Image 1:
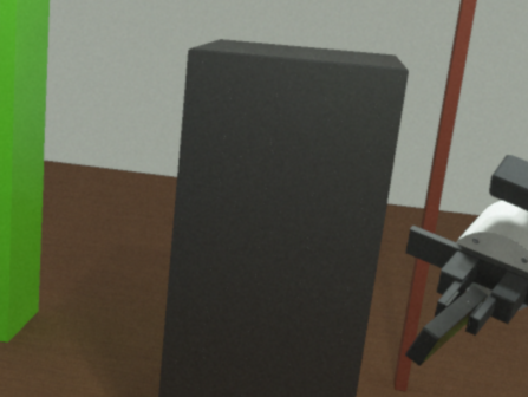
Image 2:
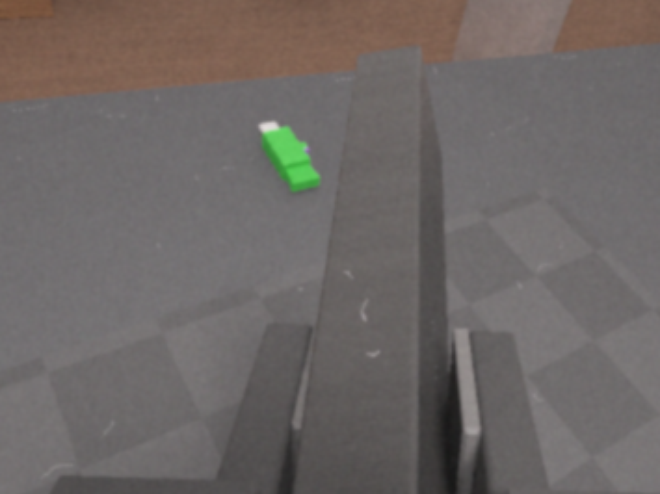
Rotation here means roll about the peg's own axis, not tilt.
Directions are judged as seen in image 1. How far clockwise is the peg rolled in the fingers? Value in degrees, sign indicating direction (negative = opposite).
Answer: 13.3

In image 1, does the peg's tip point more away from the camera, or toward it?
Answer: toward

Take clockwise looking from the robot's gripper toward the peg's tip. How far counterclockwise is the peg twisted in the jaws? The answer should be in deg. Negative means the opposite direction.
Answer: 13.3

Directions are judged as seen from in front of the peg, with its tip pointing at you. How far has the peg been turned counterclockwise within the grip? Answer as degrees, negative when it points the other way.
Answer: -13.3

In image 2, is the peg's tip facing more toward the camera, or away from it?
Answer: away
